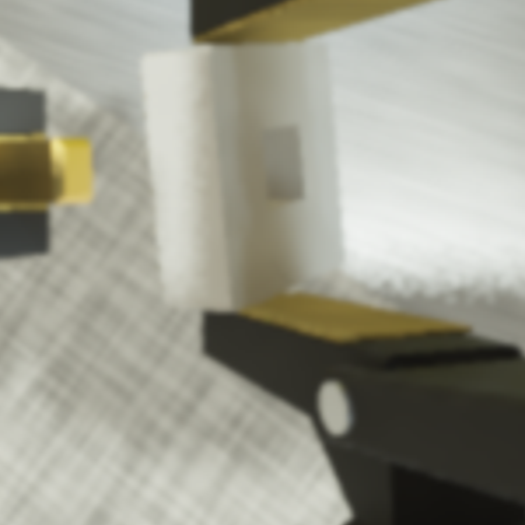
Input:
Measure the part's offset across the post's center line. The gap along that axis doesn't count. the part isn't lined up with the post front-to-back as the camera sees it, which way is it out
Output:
back, away from the camera

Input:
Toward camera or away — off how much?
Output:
2.5 mm away from the camera.

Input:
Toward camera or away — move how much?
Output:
2.5 mm toward the camera.

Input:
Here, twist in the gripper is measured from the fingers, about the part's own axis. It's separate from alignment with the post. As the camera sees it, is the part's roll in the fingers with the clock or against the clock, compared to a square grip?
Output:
against the clock

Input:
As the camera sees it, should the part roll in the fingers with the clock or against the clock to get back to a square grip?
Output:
with the clock

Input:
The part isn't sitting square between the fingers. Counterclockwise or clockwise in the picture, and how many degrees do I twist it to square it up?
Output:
Clockwise, 6°

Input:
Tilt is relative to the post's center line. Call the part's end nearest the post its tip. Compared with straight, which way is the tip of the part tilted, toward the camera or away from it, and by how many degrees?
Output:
Away from the camera, 6°

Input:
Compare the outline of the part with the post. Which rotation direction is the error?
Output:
Counterclockwise

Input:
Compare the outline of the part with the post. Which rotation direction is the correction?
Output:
Clockwise
